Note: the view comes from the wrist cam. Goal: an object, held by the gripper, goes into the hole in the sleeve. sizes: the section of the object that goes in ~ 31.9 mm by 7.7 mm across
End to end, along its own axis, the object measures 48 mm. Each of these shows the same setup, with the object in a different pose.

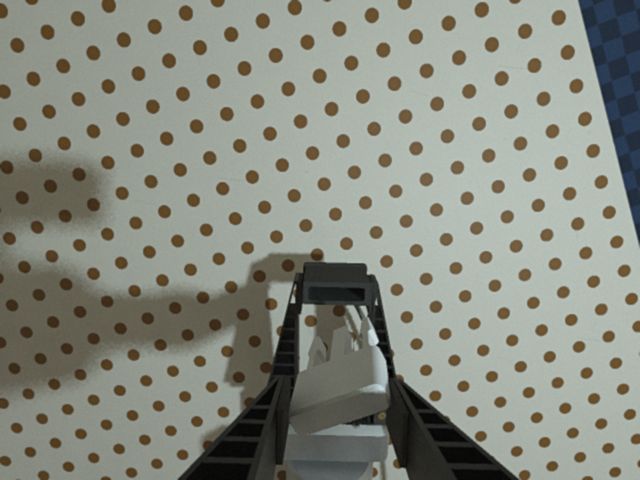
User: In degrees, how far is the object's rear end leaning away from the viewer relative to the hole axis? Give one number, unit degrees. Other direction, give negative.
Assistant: -0.9
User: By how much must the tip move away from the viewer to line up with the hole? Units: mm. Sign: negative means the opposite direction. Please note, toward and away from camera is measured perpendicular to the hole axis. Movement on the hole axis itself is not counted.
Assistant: -3
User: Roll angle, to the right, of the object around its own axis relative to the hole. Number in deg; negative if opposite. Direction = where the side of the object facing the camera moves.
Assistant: -28.5
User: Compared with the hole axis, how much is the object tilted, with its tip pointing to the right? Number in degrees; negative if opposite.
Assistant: 5.7
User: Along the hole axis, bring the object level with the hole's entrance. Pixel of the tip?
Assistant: x=339, y=299
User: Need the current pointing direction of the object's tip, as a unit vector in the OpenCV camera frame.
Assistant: [0.11, -0.28, 0.96]

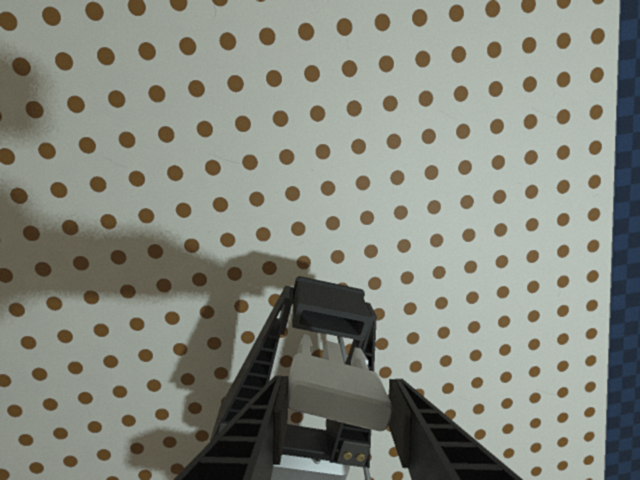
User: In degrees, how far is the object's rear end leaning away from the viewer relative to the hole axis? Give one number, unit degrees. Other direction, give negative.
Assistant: -14.5
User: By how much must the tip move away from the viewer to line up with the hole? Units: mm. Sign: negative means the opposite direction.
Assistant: -7
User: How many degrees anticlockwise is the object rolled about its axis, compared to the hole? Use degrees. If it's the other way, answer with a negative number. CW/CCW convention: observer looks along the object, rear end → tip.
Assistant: -1.6
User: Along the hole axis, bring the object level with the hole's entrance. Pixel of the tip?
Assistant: x=328, y=334
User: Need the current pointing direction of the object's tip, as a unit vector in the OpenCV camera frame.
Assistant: [-0.03, -0.07, 1.00]

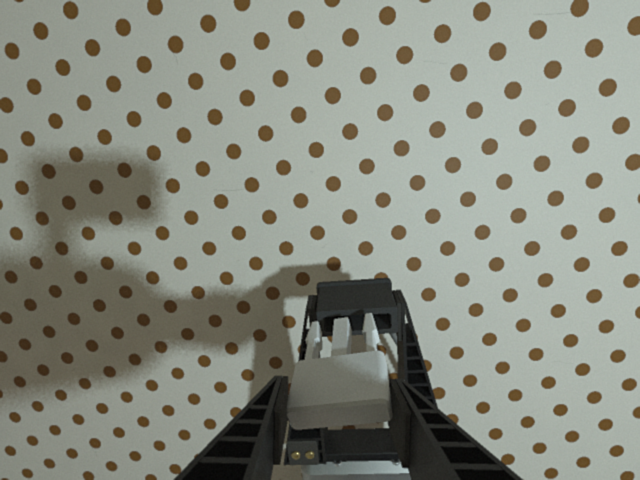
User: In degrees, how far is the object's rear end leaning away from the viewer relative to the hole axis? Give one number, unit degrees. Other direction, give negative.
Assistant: 4.7
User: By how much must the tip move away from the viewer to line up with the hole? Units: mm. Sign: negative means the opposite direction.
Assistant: 3
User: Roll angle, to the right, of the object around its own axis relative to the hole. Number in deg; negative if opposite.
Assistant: -9.2
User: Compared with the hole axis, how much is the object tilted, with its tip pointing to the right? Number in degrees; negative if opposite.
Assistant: 3.5
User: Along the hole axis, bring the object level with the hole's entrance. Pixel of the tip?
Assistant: x=342, y=318
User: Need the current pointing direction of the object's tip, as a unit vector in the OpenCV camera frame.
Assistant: [0.10, -0.41, 0.91]
